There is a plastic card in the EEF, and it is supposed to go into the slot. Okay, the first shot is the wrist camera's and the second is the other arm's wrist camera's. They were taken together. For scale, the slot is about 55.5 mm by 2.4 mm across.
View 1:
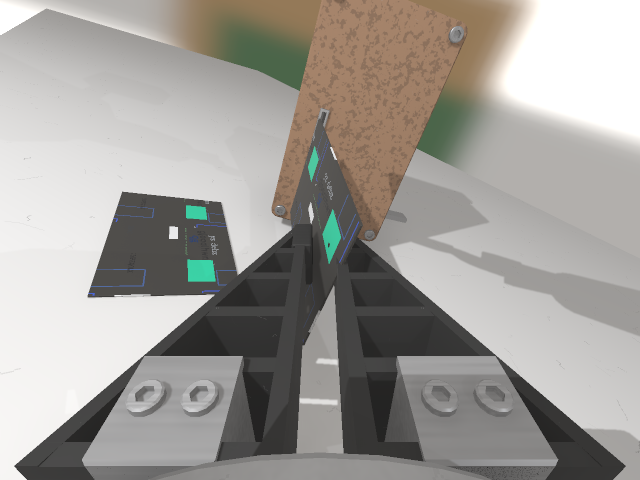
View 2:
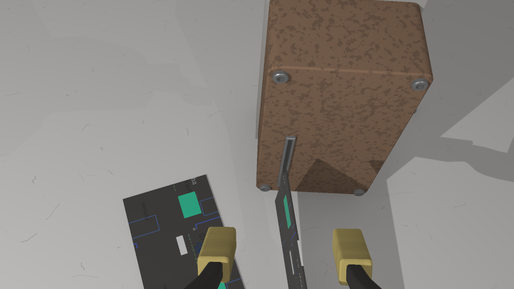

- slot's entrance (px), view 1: (309, 163)
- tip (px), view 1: (303, 169)
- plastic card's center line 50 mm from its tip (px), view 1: (314, 225)
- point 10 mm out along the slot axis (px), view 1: (309, 168)
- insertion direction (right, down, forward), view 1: [0.01, -0.49, 0.87]
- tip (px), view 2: (280, 186)
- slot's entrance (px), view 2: (285, 165)
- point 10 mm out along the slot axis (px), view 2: (285, 181)
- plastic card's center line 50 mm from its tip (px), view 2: (295, 281)
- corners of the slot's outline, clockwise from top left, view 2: (288, 139), (293, 140), (282, 186), (279, 186)
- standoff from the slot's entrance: 13 mm
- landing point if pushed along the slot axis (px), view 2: (280, 165)
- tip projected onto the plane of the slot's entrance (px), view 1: (305, 162)
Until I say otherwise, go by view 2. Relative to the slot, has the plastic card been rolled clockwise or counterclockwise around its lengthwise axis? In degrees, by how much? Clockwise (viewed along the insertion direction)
clockwise, 1°
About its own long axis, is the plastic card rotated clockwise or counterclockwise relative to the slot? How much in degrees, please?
clockwise, 1°
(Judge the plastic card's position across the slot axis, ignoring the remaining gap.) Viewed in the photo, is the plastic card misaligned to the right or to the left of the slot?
Left
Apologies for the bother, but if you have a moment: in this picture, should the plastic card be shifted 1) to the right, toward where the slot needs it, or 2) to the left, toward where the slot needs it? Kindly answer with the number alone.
1
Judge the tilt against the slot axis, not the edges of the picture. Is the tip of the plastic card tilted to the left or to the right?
The tip is tilted to the left.
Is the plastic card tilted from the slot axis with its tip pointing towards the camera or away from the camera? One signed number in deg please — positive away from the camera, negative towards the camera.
-8
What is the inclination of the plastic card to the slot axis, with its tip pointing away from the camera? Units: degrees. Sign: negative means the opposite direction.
-8
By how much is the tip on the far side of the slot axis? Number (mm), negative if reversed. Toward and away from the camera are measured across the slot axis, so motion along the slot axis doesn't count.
0
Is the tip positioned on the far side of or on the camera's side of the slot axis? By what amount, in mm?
0 mm
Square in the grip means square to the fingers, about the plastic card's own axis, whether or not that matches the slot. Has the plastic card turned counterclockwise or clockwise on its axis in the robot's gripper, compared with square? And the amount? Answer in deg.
clockwise, 18°
